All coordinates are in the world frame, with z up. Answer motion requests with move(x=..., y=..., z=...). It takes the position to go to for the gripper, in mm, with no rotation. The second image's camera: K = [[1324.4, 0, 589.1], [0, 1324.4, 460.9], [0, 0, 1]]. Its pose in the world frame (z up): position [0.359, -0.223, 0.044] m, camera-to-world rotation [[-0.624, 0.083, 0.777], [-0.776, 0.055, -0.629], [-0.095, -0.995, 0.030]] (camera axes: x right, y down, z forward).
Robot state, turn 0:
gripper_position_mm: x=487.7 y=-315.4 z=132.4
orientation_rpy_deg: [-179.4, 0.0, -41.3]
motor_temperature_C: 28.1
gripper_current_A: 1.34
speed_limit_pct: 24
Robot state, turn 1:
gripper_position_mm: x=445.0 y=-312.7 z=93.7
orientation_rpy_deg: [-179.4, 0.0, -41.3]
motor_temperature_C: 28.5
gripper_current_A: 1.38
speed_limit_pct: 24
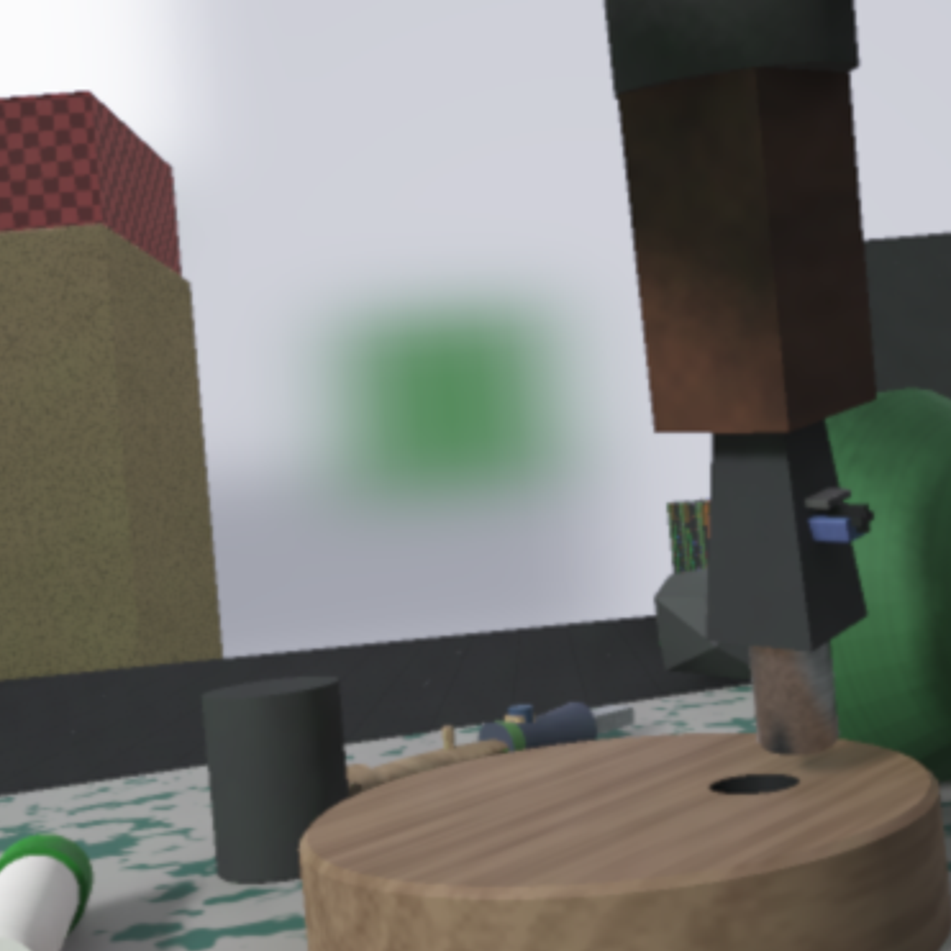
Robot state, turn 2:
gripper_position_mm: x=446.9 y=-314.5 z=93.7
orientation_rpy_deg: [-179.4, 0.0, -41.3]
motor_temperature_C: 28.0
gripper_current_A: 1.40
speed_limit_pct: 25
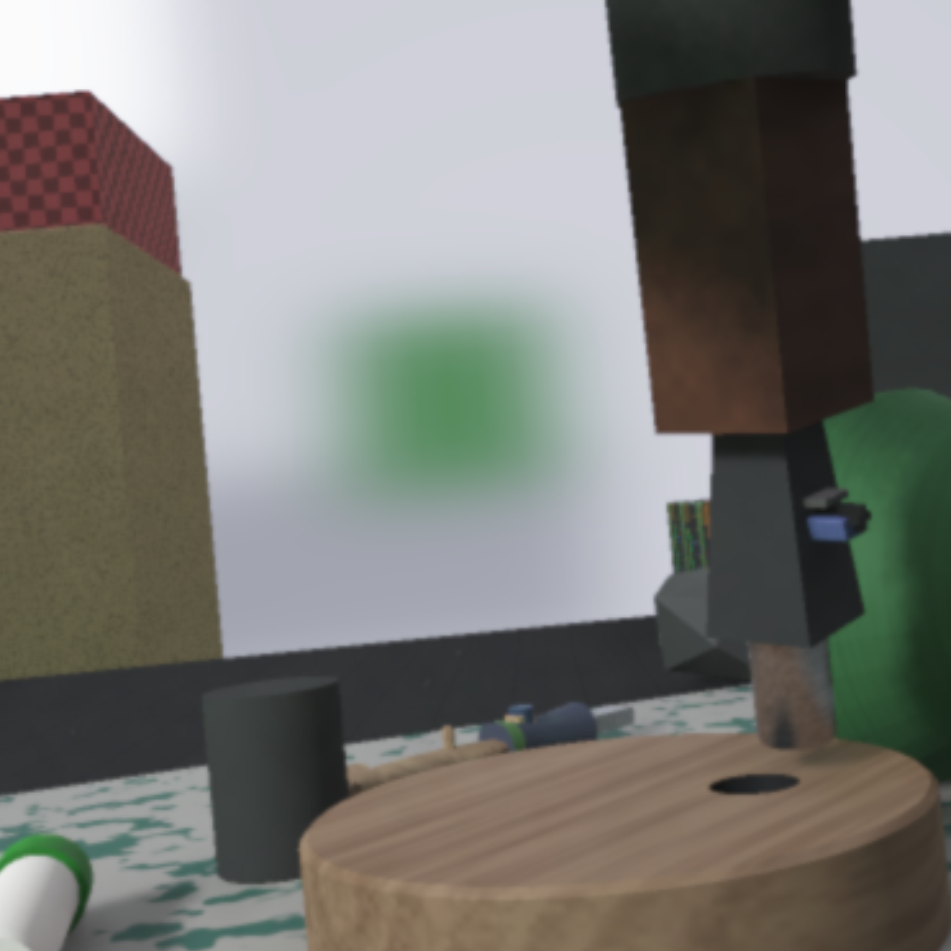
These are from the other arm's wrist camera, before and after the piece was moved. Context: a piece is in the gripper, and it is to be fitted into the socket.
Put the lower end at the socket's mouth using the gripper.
move(x=446.5, y=-307.0, z=90.2)
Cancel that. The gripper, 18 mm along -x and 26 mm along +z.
move(x=428.9, y=-314.5, z=119.7)
